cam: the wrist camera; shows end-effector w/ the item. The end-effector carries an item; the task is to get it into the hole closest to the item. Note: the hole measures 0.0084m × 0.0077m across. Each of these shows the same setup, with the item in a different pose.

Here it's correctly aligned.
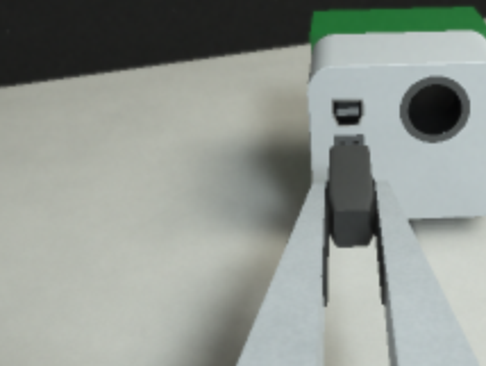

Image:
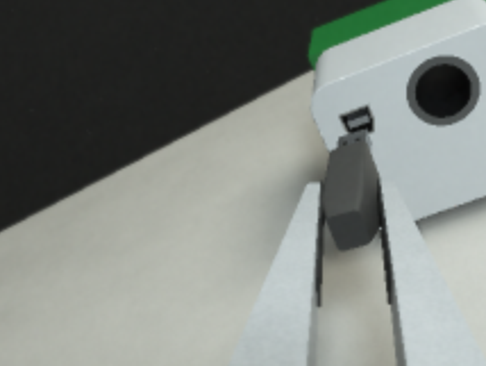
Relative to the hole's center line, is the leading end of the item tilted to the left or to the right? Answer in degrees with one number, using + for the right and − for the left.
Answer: 3

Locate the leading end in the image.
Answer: x=357, y=144
